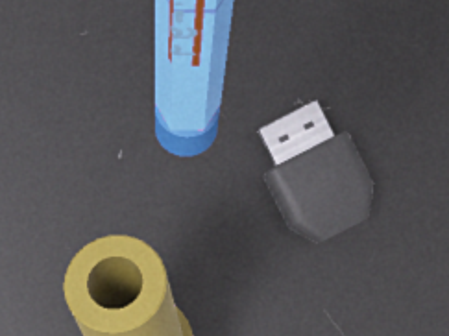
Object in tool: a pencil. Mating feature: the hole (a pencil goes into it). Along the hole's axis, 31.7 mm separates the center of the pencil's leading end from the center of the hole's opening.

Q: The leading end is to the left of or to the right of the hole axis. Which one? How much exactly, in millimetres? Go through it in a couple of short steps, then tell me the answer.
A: Leading end at (186, 129), hole at (114, 282)
Gap along the axis ≈ 31.7 mm
Pushed straight in, it lands at (199, 210)
Its miss has a component of 101.2 px to the right
Scale that way ≈ 5.62 px/mm
Offset = 101.2 / 5.62 = 18.0 mm
Answer: right, 18.0 mm

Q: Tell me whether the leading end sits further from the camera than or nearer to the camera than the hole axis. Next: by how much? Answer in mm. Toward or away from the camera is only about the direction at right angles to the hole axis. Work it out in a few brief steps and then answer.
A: Leading end at (186, 129), hole at (114, 282)
Gap along the axis ≈ 31.7 mm
Pushed straight in, it lands at (199, 210)
Its miss has a component of 47.0 px further from the camera
Scale that way ≈ 5.21 px/mm
Offset = 47.0 / 5.21 = 9.0 mm
Answer: further, 9.0 mm

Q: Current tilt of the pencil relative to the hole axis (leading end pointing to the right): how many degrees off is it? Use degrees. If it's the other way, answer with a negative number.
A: -5

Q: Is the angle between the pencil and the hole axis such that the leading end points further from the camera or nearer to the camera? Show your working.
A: Leading end at (186, 129)
30 mm back along its center line: (191, 39)
If it were straight, that would be at (168, 26)
The difference has a component of 18.6 px nearer to the camera
At about 6.71 px/mm, that's 18.6 / 6.71 = 2.8 mm
Its back end leans asin(2.8 / 30) = 5° that way, so its leading end points further from the camera
Answer: further
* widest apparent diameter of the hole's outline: 56 px
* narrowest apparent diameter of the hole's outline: 52 px
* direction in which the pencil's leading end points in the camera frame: [0.04, 0.19, 0.98]
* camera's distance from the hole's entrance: 22.7 cm
